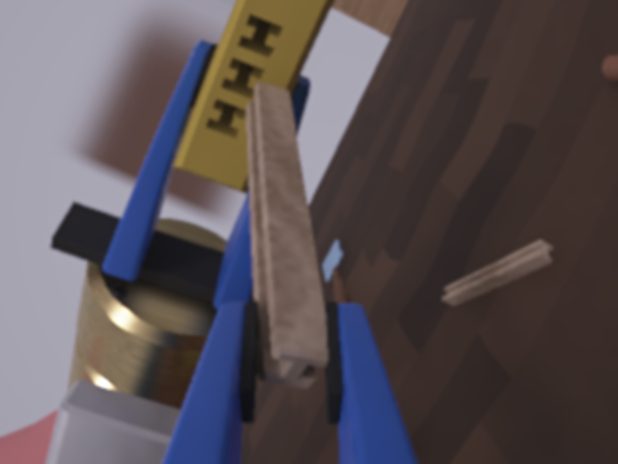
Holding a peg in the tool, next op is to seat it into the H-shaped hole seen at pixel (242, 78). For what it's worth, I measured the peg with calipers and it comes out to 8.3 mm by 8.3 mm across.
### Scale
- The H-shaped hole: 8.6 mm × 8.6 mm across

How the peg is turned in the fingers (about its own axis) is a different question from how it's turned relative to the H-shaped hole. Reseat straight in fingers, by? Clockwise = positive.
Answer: -22°

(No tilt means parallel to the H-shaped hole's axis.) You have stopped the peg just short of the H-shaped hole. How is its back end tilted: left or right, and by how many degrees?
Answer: Right, 8°

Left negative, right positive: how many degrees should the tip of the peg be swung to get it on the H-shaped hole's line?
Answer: 8°

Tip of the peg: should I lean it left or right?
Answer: Right.

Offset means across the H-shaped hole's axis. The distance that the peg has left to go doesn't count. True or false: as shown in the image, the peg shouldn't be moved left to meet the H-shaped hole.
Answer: False

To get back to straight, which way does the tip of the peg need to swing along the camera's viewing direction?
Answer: Away from the camera

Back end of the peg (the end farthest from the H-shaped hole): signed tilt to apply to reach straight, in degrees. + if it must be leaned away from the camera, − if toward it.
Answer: -5°

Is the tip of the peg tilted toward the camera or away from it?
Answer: toward

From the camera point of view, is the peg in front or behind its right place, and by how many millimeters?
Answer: Behind, 3.0 mm
